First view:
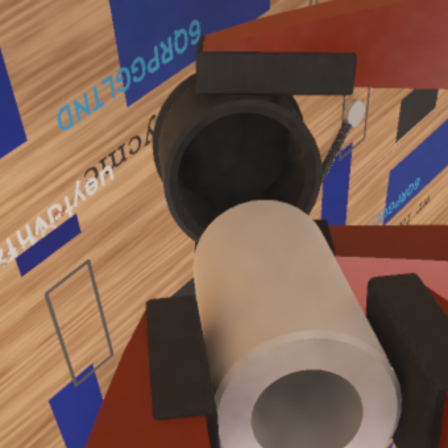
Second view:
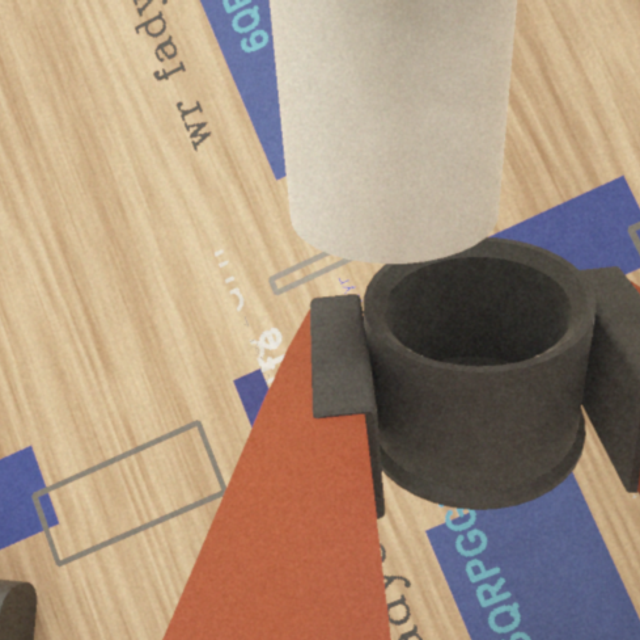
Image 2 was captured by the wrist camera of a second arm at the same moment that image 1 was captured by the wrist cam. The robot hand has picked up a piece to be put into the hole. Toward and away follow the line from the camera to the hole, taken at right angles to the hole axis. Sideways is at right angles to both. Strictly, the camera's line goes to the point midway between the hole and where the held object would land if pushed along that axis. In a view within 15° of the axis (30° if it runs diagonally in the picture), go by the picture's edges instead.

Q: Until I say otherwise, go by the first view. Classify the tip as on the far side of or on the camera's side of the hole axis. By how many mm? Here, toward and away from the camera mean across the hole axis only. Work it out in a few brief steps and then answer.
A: The first view: tip at (260,265), hole at (243,181)
The second view: tip at (393,210), hole at (477,297)
Let g be the gap along the axis, d the offset away from the first view's camera, and s the offset to the right in the first view
s ≈ -2.8 mm
In the first view it looks 17.8 mm out along the axis: 0.36 g + 0.93 d + 0.02 s = 17.8
In the second view it looks 11.9 mm out along the axis: 0.81 g - 0.32 d - 0.49 s = 11.9
Solving: g = 17.9 mm, d = 12.3 mm
So: Far side, 12.3 mm

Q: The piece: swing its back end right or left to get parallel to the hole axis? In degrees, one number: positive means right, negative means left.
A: 1

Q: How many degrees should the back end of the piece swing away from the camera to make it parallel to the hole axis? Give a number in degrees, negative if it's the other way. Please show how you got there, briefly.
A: Tip at (260,265)
50 mm back along its center line: (297,387)
If it were straight, that would be at (307,398)
The difference has a component of 13.2 px towards the camera
At about 5.0 px/mm, that's 13.2 / 5.0 = 2.6 mm
Its back end leans asin(2.6 / 50) = 3° that way, so its tip points away from the camera
So: 3

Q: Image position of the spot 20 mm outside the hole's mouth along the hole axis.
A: (256,214)

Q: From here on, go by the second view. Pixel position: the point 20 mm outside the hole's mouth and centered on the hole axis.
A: (480,179)

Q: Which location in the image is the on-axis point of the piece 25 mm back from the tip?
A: (392,20)

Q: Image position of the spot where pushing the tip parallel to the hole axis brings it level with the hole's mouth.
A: (398,312)

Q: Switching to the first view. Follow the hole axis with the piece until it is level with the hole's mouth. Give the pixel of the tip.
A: (248,232)

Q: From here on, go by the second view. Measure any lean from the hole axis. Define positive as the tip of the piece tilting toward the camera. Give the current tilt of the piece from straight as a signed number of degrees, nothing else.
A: 2

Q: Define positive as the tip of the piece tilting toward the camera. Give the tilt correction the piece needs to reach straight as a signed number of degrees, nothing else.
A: -2

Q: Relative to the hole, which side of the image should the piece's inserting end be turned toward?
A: Right

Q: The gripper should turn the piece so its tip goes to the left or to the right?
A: So the tip goes to the right.
